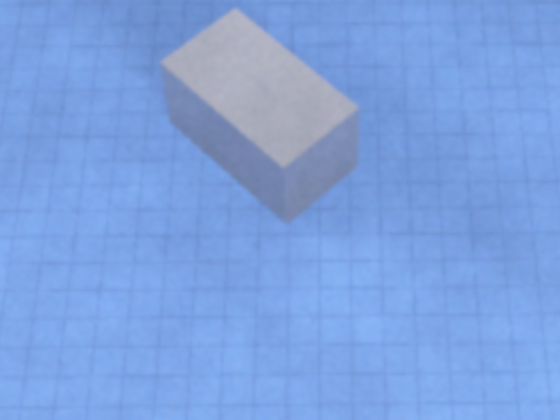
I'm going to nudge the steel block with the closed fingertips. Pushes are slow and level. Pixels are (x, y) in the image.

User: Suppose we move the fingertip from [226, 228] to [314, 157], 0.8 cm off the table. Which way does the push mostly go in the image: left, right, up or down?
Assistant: right

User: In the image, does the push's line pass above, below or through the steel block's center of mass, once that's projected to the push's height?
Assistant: Below it

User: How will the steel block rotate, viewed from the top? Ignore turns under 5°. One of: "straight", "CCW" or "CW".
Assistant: CCW
